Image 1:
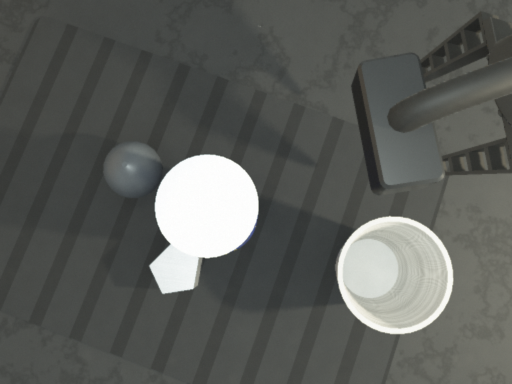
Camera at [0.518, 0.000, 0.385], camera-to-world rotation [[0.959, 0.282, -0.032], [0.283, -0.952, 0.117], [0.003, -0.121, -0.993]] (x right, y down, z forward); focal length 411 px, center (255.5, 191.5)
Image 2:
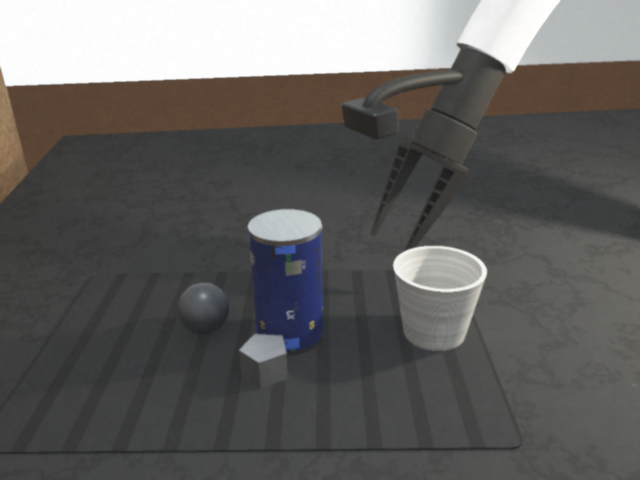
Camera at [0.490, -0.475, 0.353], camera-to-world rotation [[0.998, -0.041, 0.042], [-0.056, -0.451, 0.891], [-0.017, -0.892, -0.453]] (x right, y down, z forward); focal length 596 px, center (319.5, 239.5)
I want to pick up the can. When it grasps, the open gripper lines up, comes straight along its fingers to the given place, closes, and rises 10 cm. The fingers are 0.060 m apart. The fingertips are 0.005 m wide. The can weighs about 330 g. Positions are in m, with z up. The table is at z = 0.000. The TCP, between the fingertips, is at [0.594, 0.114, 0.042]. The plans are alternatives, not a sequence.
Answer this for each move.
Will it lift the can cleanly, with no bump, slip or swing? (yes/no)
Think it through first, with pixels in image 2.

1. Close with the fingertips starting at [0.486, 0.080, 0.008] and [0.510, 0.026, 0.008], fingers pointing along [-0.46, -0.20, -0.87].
Open fingertips: [292, 292] and [317, 319]
Their height above the table: 0.008 m
Way in: a finger hits the can at [320, 314].
Answer: no

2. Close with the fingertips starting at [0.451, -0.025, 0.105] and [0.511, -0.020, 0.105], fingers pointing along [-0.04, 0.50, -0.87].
Open fingertips: [249, 262] and [319, 257]
Their height above the table: 0.105 m
Way in: clear.
Between the pads: nothing. They close 0.001 m to the side of it.
Answer: no
